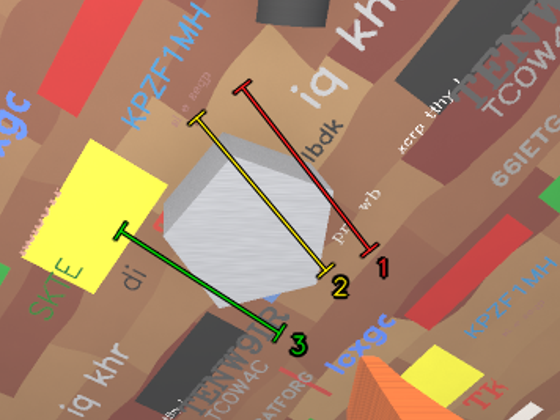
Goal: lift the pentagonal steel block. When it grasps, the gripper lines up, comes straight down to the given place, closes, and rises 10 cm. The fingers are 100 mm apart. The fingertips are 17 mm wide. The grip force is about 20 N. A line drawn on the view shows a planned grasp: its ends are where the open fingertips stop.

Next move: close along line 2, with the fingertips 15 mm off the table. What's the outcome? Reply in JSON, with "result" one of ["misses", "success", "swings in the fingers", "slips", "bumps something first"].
{"result": "success"}
